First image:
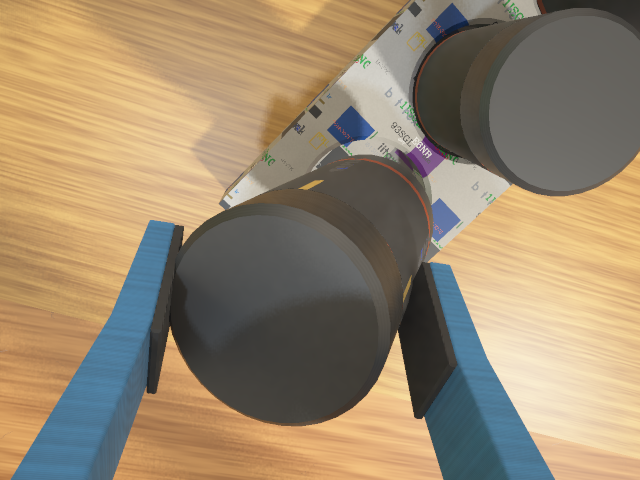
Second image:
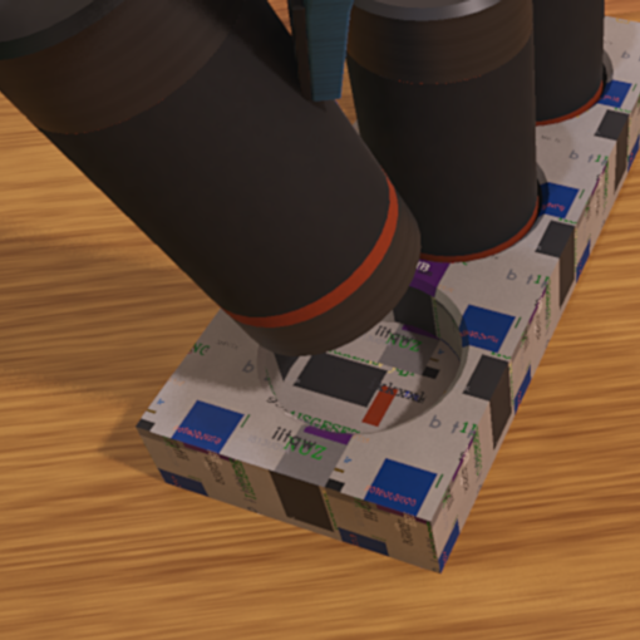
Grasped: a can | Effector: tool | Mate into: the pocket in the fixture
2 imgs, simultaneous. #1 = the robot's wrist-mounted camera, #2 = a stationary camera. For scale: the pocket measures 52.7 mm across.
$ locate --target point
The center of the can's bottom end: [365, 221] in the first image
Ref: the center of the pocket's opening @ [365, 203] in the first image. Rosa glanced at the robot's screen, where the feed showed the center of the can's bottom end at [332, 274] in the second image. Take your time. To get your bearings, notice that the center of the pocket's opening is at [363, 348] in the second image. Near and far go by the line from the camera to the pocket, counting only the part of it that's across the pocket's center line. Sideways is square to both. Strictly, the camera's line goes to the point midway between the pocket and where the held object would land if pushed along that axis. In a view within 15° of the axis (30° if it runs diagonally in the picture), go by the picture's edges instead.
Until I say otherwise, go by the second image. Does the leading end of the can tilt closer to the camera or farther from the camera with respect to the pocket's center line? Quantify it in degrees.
1° farther
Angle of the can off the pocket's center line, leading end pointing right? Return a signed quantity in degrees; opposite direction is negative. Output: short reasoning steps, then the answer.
Leading end at [332, 274]
50 mm back along its center line: [217, 136]
If it were straight, that would be at [291, 110]
The difference has a component of 79.4 px left
At about 4.89 px/mm, that's 79.4 / 4.89 = 16.2 mm
Its tail end leans asin(16.2 / 50) = 19° that way, so its leading end points right
=> 19
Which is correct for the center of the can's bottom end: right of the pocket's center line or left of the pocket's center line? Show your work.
Leading end at [332, 274], pocket at [363, 348]
Gap along the axis ≈ 29.6 mm
Pushed straight in, it lands at [350, 350]
Its miss has a component of 13.0 px left
Scale that way ≈ 3.79 px/mm
Offset = 13.0 / 3.79 = 3.4 mm
=> left
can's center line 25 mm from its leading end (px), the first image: [350, 237]
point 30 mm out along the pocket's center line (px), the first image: [375, 222]
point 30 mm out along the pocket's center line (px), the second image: [345, 270]
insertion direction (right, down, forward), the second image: [0.02, 0.61, 0.79]
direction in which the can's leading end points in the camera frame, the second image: [0.33, 0.50, 0.80]
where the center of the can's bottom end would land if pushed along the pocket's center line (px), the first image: [357, 202]
